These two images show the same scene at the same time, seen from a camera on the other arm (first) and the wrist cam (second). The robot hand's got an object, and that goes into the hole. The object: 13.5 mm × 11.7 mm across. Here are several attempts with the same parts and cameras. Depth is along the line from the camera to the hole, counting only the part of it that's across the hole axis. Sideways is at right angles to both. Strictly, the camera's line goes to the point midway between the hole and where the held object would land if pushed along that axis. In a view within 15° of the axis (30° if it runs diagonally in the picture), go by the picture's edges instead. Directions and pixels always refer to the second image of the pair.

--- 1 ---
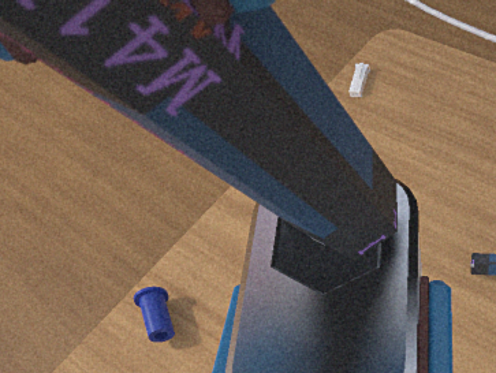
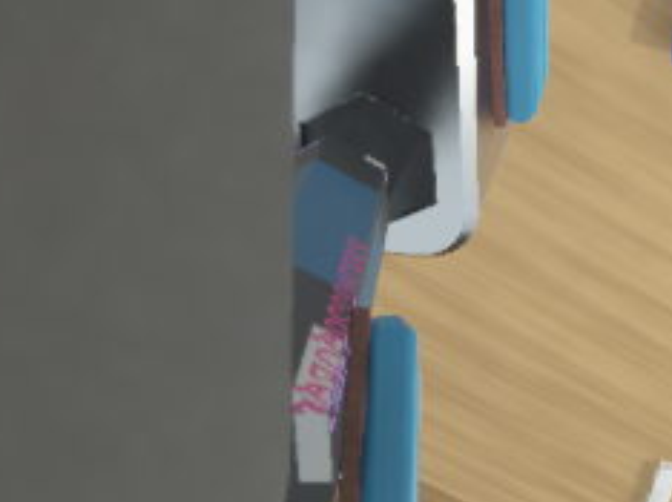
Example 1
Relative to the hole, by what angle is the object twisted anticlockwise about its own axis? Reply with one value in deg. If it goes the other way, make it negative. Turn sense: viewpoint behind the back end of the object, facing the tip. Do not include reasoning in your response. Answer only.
0
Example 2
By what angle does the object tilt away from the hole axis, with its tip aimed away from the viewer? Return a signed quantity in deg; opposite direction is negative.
19
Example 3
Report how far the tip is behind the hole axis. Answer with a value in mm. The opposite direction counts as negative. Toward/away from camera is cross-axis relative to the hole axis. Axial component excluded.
4.5
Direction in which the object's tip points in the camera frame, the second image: [-0.02, -0.44, 0.90]

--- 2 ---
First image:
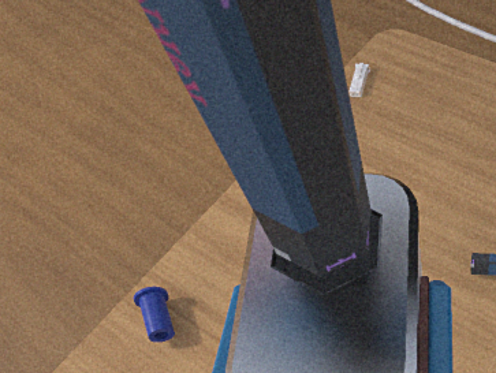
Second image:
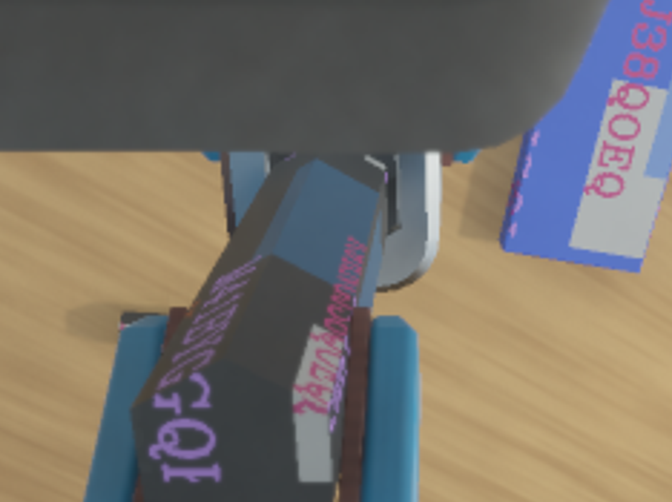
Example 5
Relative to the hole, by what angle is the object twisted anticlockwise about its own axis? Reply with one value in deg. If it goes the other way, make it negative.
0
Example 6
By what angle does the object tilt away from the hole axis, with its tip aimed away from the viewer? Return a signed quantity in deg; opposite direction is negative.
0
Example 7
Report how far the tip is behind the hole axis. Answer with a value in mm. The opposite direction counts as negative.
0.0
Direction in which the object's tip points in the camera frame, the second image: [-0.02, -0.44, 0.90]

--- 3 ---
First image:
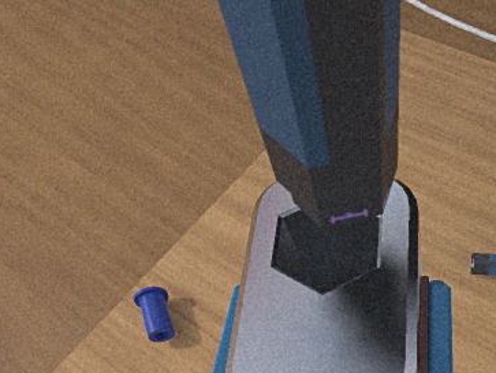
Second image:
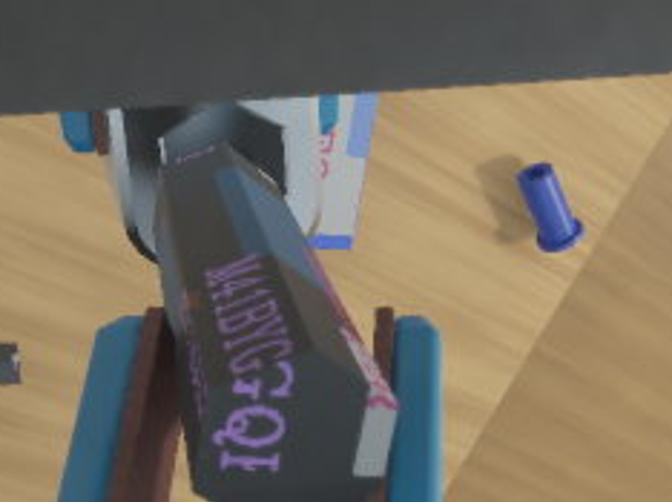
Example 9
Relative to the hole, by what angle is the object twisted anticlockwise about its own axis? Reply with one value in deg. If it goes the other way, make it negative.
-13
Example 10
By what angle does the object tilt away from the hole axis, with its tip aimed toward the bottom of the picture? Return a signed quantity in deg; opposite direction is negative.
1
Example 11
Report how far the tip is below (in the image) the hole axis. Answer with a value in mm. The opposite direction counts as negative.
0.4
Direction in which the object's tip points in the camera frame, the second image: [-0.31, -0.41, 0.86]

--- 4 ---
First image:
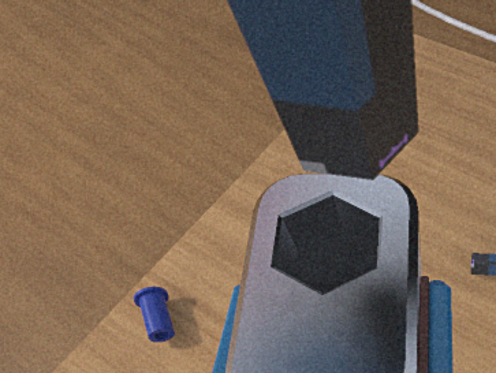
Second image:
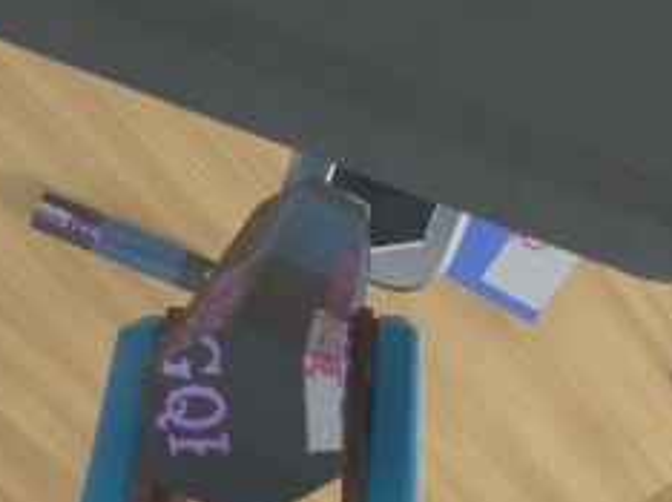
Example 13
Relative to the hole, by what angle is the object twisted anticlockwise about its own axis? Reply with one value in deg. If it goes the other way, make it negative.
21
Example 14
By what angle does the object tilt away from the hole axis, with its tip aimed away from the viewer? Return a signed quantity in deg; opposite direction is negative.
7
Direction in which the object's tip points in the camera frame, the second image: [-0.07, -0.33, 0.94]
